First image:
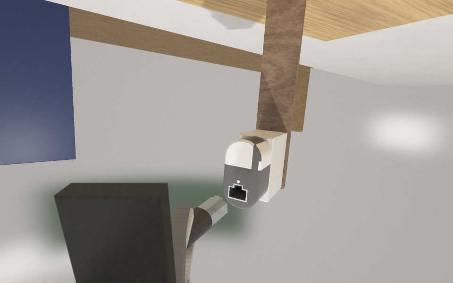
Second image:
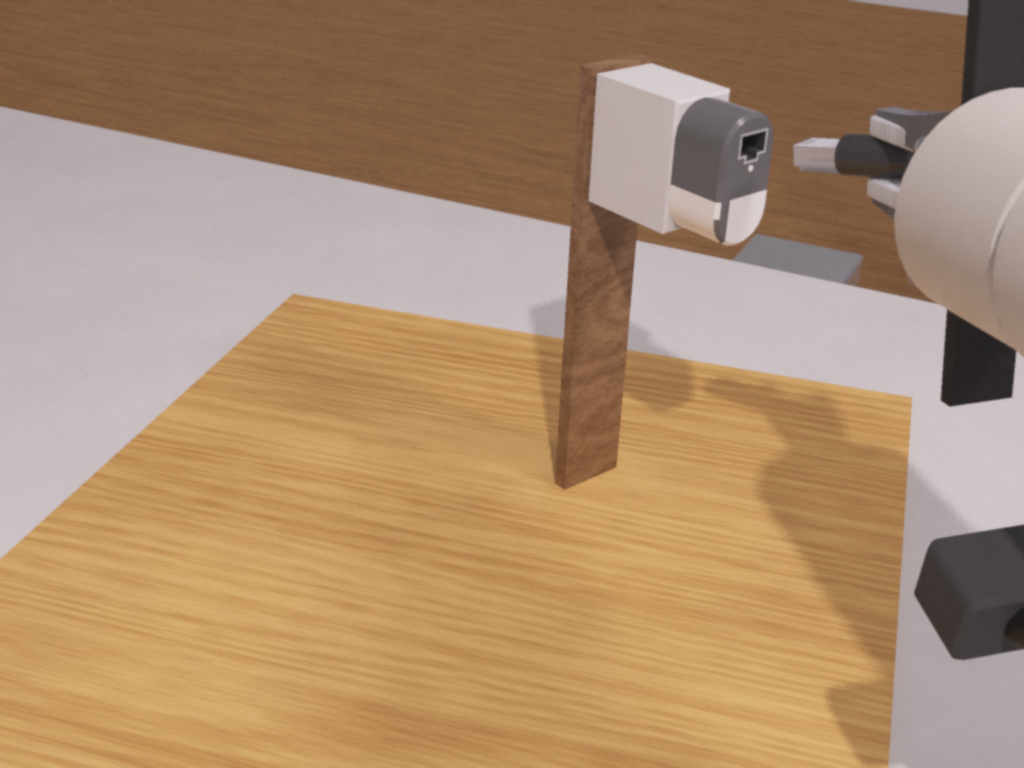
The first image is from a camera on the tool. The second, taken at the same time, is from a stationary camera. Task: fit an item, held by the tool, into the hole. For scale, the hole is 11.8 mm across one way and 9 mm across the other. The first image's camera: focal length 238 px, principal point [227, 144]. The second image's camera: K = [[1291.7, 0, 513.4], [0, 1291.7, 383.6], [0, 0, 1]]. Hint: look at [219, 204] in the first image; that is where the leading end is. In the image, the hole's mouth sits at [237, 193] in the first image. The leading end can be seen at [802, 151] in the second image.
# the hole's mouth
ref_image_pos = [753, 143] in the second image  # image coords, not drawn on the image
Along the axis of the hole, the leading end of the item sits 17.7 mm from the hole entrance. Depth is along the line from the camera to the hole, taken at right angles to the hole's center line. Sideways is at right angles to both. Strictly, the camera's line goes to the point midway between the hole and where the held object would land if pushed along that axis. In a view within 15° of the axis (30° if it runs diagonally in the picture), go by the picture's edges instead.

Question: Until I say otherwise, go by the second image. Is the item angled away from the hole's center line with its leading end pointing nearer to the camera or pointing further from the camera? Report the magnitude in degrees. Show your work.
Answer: If it were straight, the item would be seen about 55° from end-on
It's seen about 60° from end-on
Its back end leans 60 - 55 = 5° further from the camera, so its leading end points nearer to the camera
=> Nearer, 5 deg
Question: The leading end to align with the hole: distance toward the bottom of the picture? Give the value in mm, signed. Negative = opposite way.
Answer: +2.8
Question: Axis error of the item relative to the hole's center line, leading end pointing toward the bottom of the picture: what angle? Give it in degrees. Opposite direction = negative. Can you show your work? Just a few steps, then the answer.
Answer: Leading end at [802, 151]
30 mm back along its center line: [889, 156]
If it were straight, that would be at [879, 178]
The difference has a component of 24.1 px toward the top of the picture
At about 3.38 px/mm, that's 24.1 / 3.38 = 7.1 mm
Its back end leans asin(7.1 / 30) = 14° that way, so its leading end points toward the bottom of the picture
=> +14
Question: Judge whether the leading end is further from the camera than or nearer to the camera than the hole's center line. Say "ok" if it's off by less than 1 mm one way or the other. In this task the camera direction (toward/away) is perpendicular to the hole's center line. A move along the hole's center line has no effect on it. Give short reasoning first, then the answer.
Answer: The second image: leading end at [802, 151], hole at [753, 143]
The first image: leading end at [219, 204], hole at [237, 193]
Let g be the gap along the axis, d the offset away from the second image's camera, and s the offset downward in the second image
s ≈ -2.8 mm
In the second image it looks 15.7 mm out along the axis: 0.8 g + 0.6 d = 15.7
In the first image it looks -1.3 mm across the axis (down is positive): -0.93 d - 0.38 s = -1.3
Solving: g = 17.7 mm, d = 2.5 mm
=> Further
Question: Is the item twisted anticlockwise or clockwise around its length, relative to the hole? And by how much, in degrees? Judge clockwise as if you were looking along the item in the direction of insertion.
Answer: 0 deg
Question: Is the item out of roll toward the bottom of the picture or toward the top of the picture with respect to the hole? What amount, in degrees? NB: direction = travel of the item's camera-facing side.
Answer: 0 deg
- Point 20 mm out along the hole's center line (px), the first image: [223, 204]
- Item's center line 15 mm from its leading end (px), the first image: [202, 217]
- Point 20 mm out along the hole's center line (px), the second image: [800, 160]
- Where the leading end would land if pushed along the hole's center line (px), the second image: [760, 137]
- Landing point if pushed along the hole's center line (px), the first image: [232, 194]
